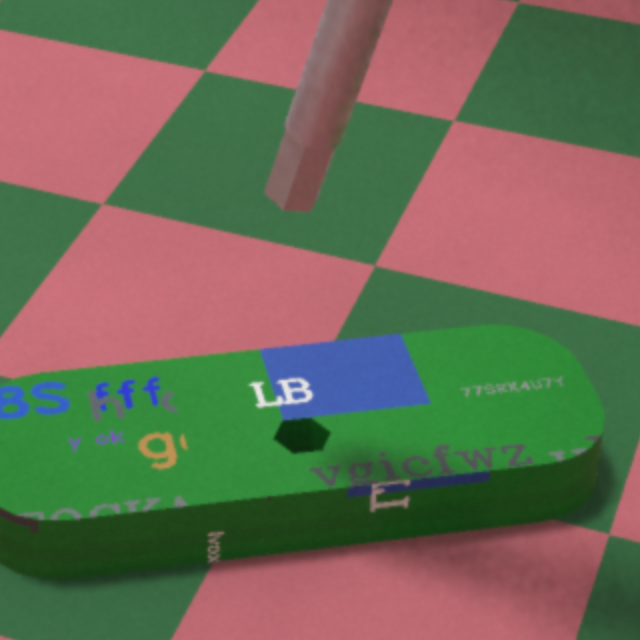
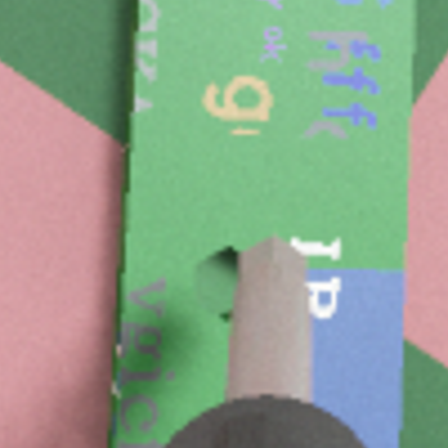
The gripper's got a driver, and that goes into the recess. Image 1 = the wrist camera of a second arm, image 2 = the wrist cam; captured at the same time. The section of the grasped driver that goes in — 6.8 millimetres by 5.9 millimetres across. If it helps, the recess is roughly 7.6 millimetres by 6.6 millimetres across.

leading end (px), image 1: (290, 197)
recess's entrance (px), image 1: (302, 435)
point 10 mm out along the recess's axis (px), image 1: (304, 374)
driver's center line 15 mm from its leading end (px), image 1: (325, 96)
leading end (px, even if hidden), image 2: (272, 270)
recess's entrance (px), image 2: (227, 283)
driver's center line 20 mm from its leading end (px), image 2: (270, 332)
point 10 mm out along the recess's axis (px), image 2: (237, 288)
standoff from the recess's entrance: 37 mm
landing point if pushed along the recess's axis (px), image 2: (229, 256)
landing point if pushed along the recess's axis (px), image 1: (281, 437)
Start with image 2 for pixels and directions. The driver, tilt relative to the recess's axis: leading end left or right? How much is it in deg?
7 degrees right
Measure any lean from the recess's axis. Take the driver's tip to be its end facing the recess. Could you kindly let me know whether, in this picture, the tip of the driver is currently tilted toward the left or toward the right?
The tip is tilted toward the right.
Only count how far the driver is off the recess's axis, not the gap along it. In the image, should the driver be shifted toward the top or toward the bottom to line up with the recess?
Toward the bottom
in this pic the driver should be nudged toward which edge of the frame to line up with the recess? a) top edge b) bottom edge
b
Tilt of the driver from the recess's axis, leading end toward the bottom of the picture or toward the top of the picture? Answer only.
up
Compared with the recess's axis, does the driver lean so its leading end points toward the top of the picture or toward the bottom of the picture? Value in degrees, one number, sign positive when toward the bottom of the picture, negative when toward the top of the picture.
-12
